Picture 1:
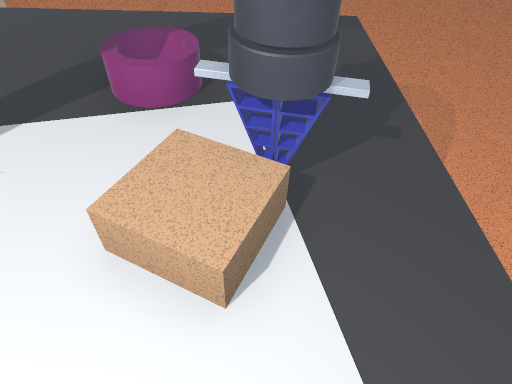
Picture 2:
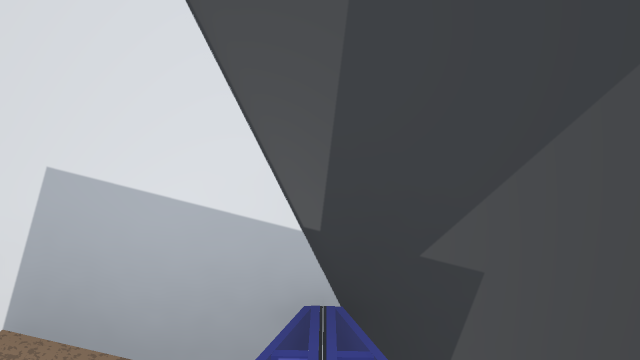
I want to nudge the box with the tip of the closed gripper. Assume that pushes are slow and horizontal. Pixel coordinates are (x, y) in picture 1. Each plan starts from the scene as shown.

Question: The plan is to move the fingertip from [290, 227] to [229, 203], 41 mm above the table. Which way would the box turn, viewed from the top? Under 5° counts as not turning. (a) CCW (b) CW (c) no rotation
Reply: c

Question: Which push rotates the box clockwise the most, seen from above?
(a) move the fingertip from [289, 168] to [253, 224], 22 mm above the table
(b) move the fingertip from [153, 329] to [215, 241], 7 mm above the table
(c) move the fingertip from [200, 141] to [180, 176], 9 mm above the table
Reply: (a)

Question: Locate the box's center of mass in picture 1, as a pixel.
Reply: [198, 207]

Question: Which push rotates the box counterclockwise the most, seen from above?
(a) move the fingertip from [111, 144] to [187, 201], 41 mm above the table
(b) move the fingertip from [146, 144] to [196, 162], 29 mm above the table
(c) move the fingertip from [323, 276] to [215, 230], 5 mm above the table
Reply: (a)

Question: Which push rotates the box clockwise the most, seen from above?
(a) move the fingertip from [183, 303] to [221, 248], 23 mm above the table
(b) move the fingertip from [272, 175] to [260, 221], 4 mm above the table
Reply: (b)
